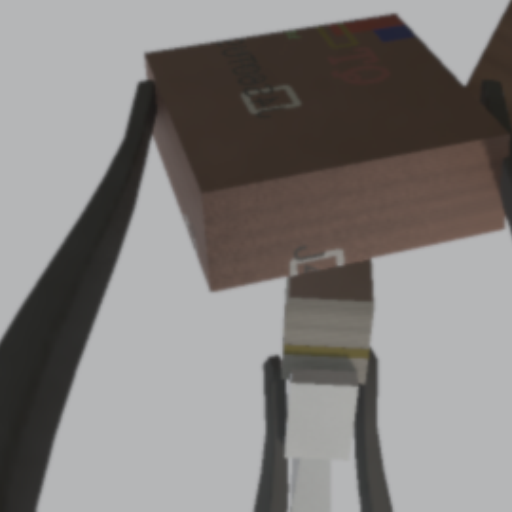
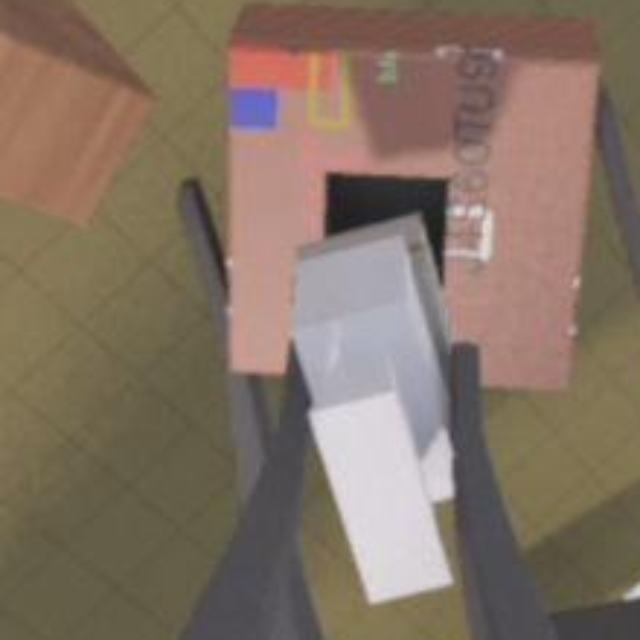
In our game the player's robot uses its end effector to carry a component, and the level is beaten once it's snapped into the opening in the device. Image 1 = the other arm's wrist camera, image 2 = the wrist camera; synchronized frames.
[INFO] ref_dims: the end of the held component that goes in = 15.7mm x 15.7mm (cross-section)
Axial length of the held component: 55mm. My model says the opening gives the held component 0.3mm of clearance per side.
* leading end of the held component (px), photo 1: (330, 271)
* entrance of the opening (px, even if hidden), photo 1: (331, 182)
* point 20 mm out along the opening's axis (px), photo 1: (334, 276)
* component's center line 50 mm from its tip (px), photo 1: (312, 458)
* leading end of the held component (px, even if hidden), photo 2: (374, 284)
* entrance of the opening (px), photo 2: (385, 231)
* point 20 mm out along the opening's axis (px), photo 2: (375, 299)
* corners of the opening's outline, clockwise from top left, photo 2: (326, 173), (447, 179), (442, 288), (324, 281)
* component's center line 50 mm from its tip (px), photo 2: (381, 474)
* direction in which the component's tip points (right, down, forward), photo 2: [0.00, -0.36, 0.93]
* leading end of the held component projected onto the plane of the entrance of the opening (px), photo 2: (384, 213)
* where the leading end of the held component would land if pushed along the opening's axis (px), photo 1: (327, 174)

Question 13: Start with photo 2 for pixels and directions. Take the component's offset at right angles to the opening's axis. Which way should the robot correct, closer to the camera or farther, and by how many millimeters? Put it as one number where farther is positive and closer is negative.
+2.6 mm

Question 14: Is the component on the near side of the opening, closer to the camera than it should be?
Yes

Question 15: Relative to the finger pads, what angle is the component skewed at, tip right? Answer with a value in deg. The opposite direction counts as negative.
-2

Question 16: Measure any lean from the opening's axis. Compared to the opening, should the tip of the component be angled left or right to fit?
Right.

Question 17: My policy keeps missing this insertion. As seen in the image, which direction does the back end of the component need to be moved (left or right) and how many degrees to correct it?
Left, 4 degrees

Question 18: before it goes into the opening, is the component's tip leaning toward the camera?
no

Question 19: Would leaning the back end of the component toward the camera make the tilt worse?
Yes

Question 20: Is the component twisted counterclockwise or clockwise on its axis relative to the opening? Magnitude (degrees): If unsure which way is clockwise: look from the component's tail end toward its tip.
counterclockwise, 18°

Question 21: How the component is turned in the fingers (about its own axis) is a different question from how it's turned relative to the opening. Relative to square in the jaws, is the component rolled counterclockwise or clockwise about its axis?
counterclockwise

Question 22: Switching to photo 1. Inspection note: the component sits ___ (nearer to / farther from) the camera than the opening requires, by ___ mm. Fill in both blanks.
Farther from, 2.6 mm

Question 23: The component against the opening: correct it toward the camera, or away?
toward the camera
